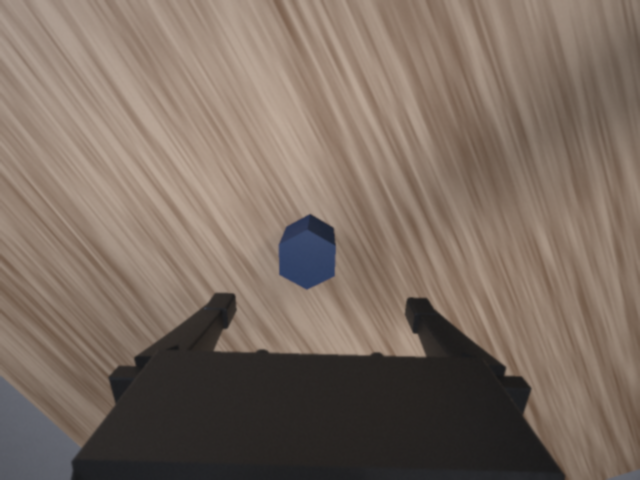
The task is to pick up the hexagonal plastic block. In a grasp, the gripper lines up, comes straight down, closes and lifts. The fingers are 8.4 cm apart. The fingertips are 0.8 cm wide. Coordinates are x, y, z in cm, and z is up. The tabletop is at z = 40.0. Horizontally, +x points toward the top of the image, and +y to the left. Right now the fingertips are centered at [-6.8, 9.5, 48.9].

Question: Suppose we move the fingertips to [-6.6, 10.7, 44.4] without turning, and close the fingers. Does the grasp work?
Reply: No.

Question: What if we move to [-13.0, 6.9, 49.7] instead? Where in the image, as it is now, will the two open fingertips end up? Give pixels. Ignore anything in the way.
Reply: [290, 412] and [446, 416]

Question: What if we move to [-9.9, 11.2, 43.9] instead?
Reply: [236, 303] and [358, 306]
